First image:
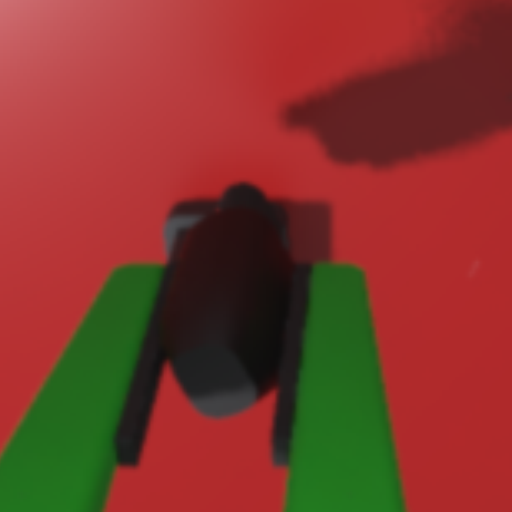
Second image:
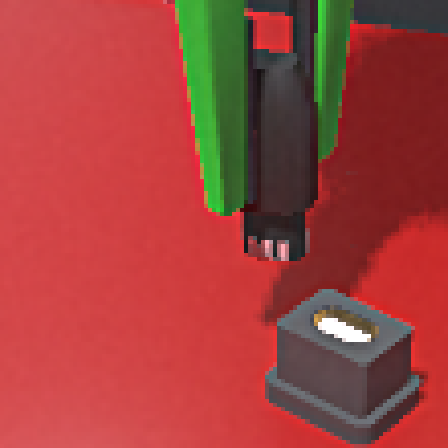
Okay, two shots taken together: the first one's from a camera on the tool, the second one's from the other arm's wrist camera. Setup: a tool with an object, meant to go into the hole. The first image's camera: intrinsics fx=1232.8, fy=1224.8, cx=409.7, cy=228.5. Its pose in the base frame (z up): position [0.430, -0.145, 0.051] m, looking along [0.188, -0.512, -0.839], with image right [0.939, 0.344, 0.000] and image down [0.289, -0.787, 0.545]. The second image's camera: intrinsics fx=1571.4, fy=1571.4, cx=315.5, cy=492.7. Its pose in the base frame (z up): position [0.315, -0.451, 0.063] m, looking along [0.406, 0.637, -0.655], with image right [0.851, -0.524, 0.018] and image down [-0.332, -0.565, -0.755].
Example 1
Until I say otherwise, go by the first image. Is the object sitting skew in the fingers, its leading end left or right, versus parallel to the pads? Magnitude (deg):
0 degrees
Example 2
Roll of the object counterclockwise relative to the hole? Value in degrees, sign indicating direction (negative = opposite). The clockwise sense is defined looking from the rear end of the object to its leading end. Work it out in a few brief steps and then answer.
Across its leading end, its midline runs from (231, 225) to (274, 209)
Matched to the hole, that would run from (228, 217) to (276, 217)
So it's rolled about 23° counterclockwise
Answer: 23
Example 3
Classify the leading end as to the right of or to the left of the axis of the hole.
right
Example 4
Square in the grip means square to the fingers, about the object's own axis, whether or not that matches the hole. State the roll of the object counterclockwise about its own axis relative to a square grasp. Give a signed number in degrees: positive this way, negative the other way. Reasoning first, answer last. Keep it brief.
Across its leading end, its midline runs from (231, 225) to (274, 209)
Square in the fingers, that would run from (228, 217) to (276, 217)
So it's rolled about 23° counterclockwise
Answer: 23
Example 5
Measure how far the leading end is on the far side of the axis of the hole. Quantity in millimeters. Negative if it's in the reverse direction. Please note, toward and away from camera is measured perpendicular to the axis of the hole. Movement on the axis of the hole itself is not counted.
-22.4
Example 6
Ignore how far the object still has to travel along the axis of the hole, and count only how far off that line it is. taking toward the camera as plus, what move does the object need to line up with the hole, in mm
-22.4 mm
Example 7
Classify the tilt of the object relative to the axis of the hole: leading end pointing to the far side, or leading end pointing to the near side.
far side
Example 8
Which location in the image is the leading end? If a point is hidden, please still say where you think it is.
(252, 217)
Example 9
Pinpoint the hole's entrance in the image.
(219, 325)
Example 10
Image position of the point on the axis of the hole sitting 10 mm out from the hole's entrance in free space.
(210, 367)
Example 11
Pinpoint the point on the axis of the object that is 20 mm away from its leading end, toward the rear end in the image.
(234, 297)
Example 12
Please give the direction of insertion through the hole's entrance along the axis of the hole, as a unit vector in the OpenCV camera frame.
[0.00, -0.54, 0.84]
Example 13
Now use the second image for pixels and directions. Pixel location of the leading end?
(275, 250)
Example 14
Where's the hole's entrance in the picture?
(344, 325)
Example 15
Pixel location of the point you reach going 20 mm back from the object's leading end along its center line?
(271, 152)
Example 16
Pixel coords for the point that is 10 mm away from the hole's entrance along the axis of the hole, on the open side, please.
(346, 277)
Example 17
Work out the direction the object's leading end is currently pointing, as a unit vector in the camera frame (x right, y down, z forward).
[0.02, 0.77, 0.64]
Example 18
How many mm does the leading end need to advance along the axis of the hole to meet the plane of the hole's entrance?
3.4 mm
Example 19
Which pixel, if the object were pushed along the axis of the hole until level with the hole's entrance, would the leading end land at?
(275, 266)
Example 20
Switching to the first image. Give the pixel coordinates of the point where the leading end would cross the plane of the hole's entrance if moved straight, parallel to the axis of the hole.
(255, 204)
